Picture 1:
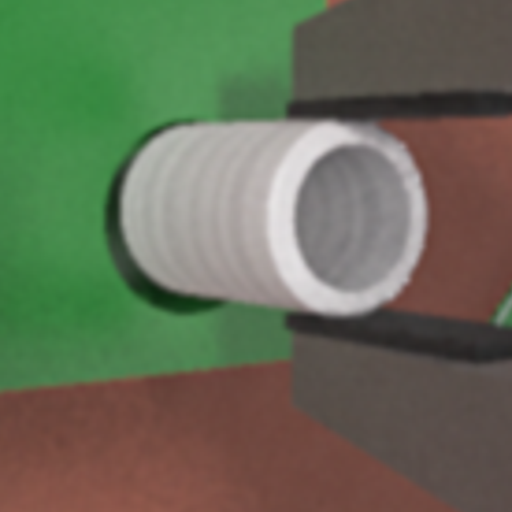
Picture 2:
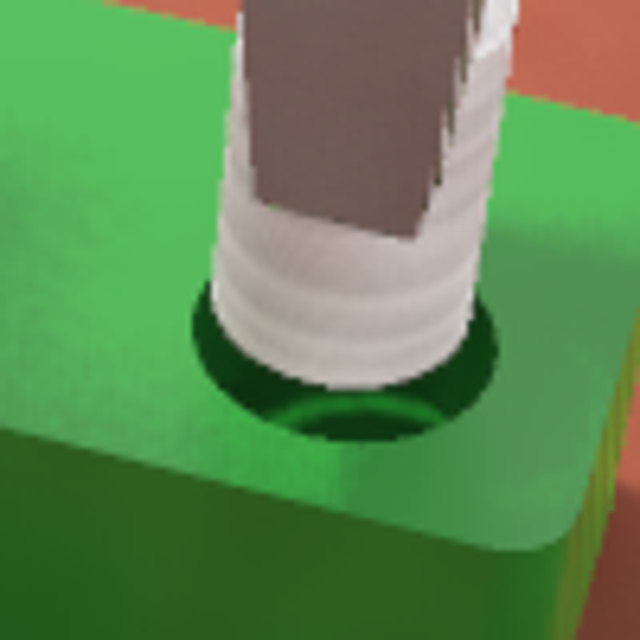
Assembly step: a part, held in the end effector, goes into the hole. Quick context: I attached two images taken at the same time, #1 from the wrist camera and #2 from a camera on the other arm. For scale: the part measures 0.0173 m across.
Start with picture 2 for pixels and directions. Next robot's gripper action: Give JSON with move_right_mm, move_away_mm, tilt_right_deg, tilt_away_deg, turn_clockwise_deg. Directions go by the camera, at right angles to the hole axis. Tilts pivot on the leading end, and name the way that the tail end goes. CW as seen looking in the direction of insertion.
{"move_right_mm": 0.5, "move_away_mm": -1.1, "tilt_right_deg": 0, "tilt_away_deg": 0, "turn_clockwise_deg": 0}
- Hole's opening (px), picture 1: [190, 217]
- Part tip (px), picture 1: [195, 208]
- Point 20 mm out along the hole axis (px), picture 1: [302, 225]
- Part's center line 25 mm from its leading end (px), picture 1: [343, 217]
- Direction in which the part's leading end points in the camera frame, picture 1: [-0.52, -0.05, 0.85]
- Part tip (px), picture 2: [341, 298]
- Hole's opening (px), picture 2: [344, 334]
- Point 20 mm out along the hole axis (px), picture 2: [373, 105]
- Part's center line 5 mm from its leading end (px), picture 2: [348, 242]
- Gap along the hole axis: 2.2 mm
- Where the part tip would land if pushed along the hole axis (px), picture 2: [337, 322]
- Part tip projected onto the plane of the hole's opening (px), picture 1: [184, 208]

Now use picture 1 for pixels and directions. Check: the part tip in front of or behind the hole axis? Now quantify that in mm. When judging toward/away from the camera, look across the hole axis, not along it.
In front, 0.8 mm

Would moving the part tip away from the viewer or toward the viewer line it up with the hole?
Away
